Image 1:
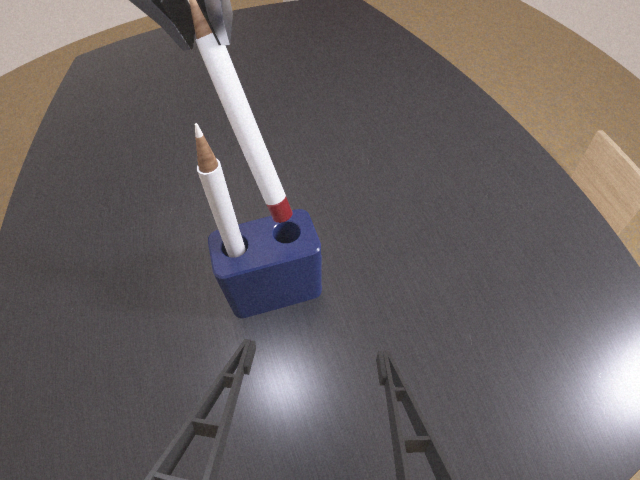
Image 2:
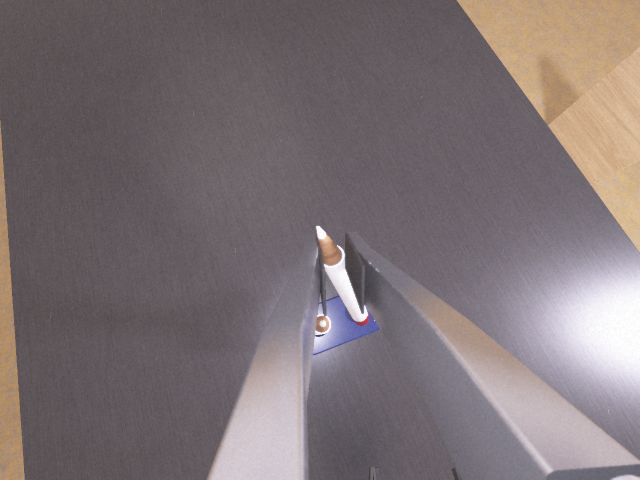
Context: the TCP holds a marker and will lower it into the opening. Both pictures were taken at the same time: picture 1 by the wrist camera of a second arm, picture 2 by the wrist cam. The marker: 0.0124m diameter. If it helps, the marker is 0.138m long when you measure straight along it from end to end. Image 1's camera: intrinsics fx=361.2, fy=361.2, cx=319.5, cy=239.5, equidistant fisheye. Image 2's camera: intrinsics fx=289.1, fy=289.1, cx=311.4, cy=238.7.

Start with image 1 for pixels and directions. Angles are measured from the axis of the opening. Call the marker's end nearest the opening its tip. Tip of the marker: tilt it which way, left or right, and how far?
13° to the left

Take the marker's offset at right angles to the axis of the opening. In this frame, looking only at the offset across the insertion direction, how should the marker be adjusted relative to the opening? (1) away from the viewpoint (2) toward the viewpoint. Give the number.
1

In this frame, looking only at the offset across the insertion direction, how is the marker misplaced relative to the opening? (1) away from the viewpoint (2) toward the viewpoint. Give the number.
2

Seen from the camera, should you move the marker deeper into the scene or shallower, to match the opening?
Deeper

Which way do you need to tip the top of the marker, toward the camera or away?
toward
